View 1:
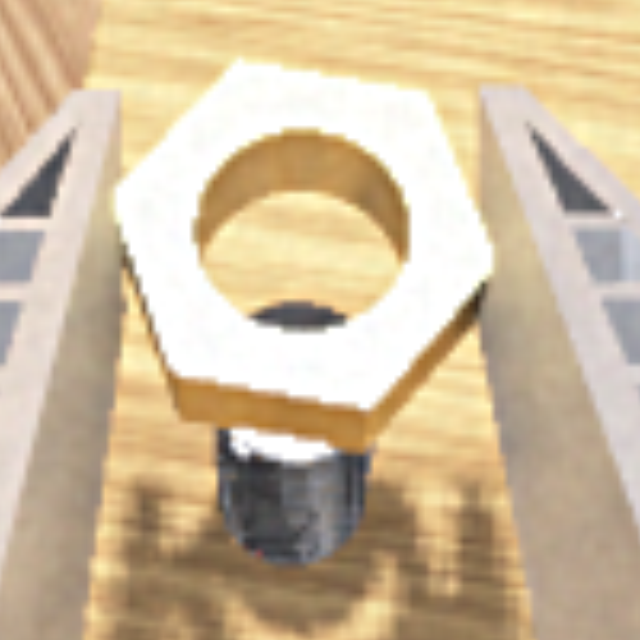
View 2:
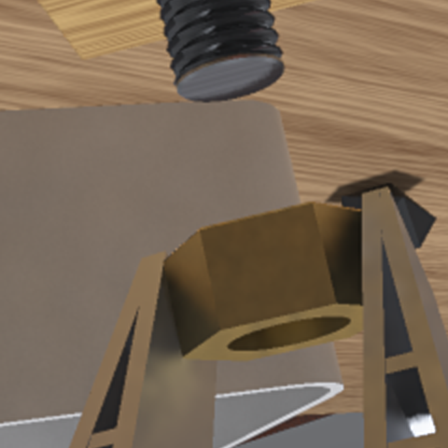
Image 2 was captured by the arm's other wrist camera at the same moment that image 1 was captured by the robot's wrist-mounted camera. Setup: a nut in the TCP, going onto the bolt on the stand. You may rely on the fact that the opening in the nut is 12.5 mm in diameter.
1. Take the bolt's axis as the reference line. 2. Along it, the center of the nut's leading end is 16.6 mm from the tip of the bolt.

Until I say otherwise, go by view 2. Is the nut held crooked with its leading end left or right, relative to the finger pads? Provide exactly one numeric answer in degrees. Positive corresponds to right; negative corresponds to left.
0
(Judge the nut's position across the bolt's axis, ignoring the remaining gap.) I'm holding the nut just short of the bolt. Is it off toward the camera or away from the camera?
It's off away from the camera.
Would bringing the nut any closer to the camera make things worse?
No
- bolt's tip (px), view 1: (295, 379)
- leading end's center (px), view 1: (300, 288)
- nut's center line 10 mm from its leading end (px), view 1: (302, 230)
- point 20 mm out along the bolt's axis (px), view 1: (299, 282)
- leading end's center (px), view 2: (266, 236)
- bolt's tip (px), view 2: (231, 82)
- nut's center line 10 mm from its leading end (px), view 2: (288, 332)
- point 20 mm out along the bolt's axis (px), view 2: (272, 266)
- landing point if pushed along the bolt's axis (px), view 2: (232, 84)
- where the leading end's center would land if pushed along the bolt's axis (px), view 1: (297, 368)
